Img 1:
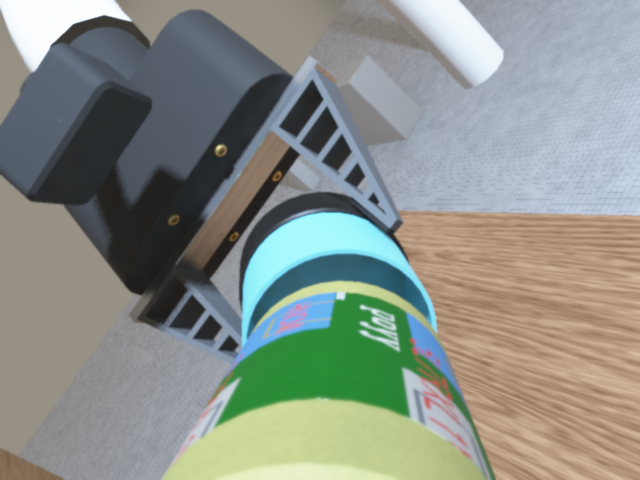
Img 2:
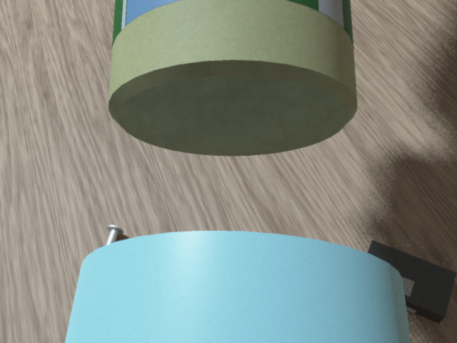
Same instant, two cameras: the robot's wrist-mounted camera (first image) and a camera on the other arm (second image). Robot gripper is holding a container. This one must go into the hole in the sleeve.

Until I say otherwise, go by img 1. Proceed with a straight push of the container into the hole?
Not yet. Swing the container's tail end 7° right and 13° away from the camera, pivoting on its leading end. Move the container 0.002 m right and 0.008 m away from the camera. Then push it straight in.
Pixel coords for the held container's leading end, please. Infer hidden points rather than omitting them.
[344, 382]
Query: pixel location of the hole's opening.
[340, 340]
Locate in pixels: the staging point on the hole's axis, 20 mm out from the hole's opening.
[349, 374]
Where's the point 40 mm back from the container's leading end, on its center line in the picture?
[337, 455]
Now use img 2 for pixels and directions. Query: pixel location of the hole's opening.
[239, 286]
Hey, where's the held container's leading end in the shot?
[232, 125]
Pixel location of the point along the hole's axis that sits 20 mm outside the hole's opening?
[242, 198]
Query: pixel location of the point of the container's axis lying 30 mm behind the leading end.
[232, 10]
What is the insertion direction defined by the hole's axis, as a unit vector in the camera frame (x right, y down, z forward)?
[-0.05, 0.88, -0.48]
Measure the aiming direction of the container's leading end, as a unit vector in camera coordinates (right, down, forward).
[0.00, 0.97, -0.24]
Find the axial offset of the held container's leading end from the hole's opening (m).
0.035 m
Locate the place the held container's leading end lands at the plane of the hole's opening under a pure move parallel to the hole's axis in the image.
[224, 276]
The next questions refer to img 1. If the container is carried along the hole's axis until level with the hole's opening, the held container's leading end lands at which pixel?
[328, 322]
